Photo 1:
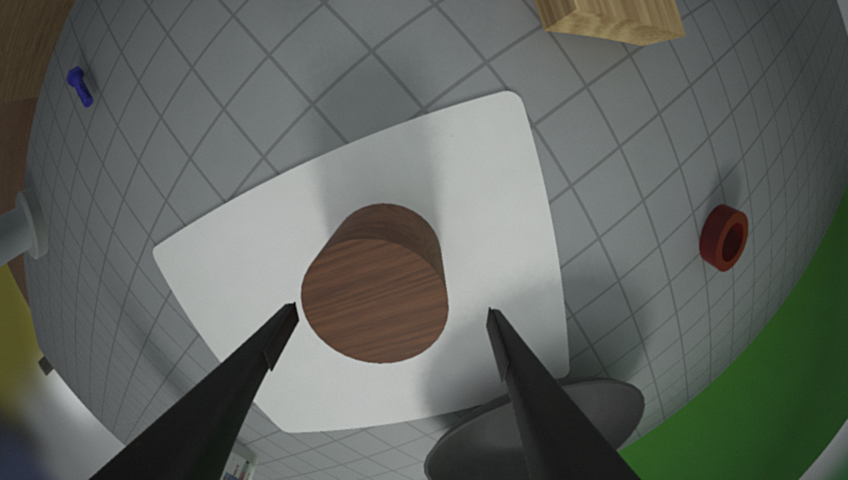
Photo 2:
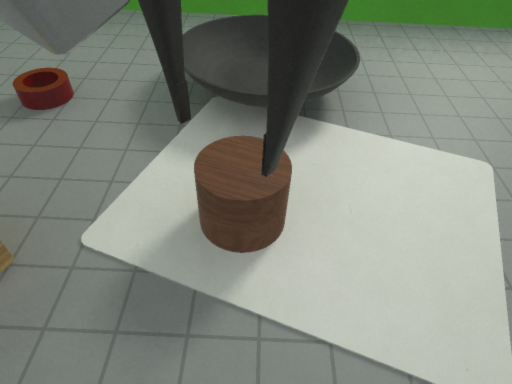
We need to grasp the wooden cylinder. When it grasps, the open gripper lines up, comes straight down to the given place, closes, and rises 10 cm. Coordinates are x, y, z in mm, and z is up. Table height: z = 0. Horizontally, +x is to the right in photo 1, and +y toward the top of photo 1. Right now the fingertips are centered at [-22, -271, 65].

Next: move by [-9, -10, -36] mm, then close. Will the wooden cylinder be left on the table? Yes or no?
No

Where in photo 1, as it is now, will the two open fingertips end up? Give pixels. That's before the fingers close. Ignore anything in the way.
[311, 284] and [452, 288]
